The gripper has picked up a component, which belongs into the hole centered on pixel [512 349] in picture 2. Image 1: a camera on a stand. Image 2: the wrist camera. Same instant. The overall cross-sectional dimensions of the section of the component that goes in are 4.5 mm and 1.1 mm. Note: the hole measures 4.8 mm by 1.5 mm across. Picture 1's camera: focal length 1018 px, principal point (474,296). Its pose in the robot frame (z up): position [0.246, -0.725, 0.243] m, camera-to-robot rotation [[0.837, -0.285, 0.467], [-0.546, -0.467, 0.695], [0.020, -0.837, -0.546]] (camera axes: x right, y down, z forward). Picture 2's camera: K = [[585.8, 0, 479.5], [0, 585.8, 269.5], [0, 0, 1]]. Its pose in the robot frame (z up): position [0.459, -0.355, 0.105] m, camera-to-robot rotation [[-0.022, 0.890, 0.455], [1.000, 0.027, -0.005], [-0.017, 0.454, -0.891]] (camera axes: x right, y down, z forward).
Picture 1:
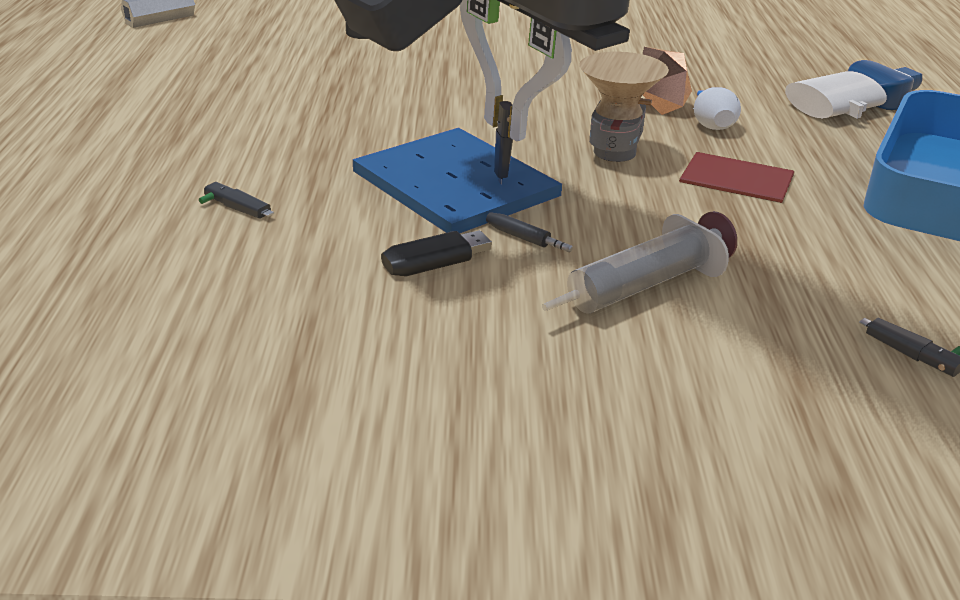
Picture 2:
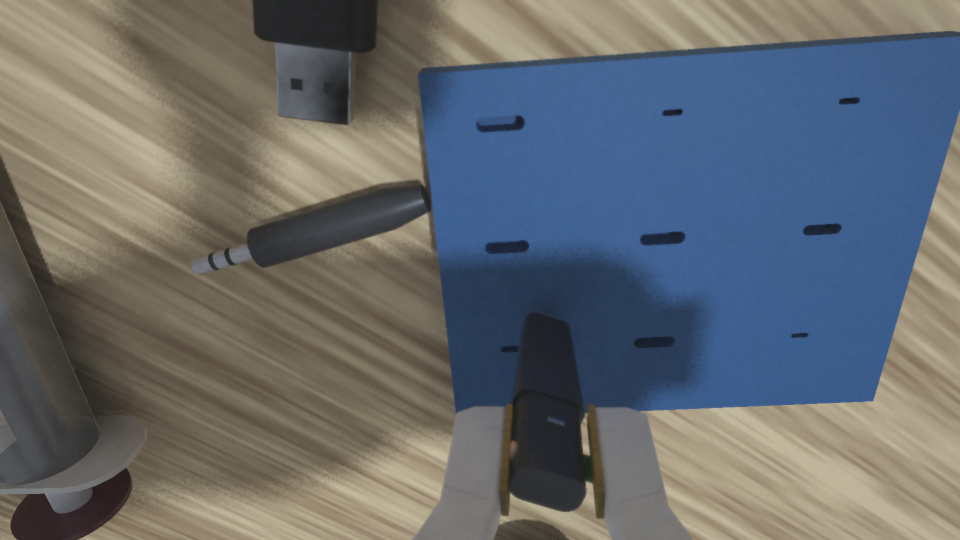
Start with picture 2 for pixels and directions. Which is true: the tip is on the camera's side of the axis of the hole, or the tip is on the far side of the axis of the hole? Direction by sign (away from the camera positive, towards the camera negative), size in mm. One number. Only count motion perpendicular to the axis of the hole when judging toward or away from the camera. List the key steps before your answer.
Picture 2: tip at (545,315), hole at (512,349)
Picture 1: tip at (500,182), hole at (520,183)
Let g be the gap along the axis, d the offset away from picture 2's camera, and s the offset to the right in picture 2
s ≈ 7.2 mm
In picture 2 it looks -6.2 mm out along the axis: 0.57 g + 0.82 d - 0.04 s = -6.2
In picture 1 it looks 0.2 mm out along the axis: 0.89 g + 0.32 d + 0.32 s = 0.2
Solving: g = 0.3 mm, d = -7.4 mm
Answer: -7.4

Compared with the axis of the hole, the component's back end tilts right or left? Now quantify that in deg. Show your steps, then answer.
Tip at (545,315)
30 mm back along its center line: (546,420)
If it were straight, that would be at (562,421)
The difference has a component of 15.4 px left
At about 6.77 px/mm, that's 15.4 / 6.77 = 2.3 mm
Its back end leans asin(2.3 / 30) = 4° that way, so its tip points right
Answer: left, 4°

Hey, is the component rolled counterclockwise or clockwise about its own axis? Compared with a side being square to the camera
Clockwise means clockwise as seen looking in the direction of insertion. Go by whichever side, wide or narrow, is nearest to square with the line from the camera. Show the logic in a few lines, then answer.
Across its tip, its midline runs from (534,311) to (556,318)
Square to the camera, that would run from (534,315) to (556,315)
So it's rolled about 21° clockwise
Answer: clockwise

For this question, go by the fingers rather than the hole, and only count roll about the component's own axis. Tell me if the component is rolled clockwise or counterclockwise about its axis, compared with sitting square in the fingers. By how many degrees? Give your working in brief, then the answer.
Across its tip, its midline runs from (534,311) to (556,318)
Square in the fingers, that would run from (534,315) to (556,315)
So it's rolled about 21° clockwise
Answer: clockwise, 21°

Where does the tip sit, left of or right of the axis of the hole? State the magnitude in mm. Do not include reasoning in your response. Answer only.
right, 7.2 mm

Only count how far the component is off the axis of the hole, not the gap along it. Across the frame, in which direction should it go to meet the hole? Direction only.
left

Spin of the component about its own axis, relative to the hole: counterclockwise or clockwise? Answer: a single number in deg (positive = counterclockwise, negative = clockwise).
-21
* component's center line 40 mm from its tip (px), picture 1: (506,111)
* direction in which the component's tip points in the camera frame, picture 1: [-0.06, 0.80, 0.60]
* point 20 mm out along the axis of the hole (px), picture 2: (516,416)
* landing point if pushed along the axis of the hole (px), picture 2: (545,314)
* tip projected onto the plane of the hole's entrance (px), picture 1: (500,182)

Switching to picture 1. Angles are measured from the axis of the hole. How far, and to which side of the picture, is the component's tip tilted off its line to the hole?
3° to the left

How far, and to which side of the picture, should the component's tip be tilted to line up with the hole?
3° to the right
